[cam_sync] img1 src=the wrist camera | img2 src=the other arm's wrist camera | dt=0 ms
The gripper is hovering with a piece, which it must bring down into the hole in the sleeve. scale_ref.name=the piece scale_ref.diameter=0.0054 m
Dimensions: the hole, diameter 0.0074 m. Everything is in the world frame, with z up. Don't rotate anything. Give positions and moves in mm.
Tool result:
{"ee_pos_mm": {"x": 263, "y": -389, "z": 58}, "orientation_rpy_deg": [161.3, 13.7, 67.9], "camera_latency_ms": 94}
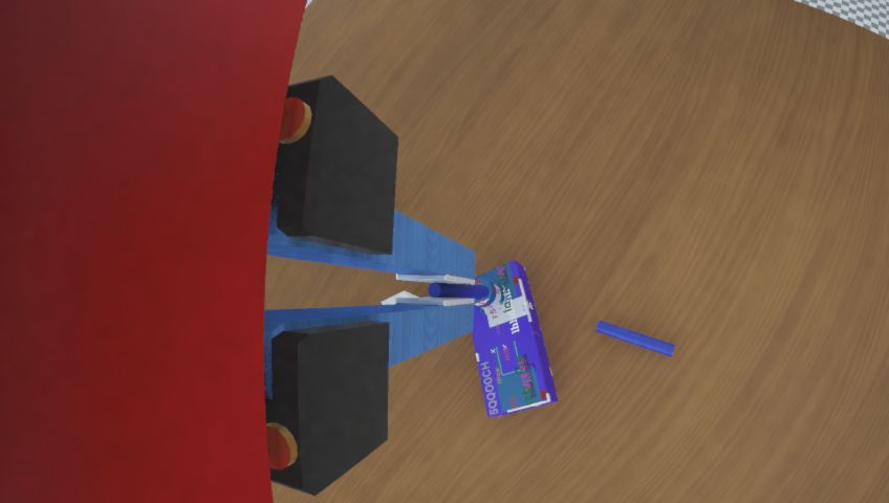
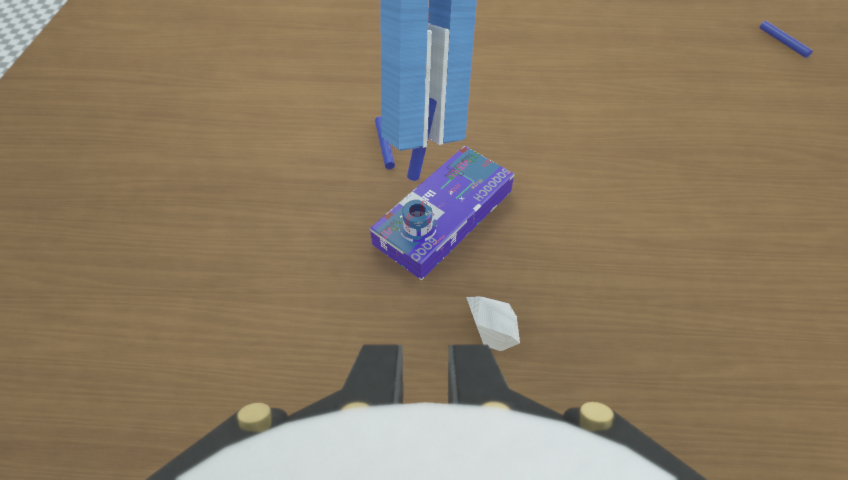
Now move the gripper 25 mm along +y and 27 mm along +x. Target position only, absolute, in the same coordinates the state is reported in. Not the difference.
{"x": 290, "y": -364, "z": 58}
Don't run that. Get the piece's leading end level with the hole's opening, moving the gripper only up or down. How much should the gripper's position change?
{"x": 0, "y": 0, "z": -11}
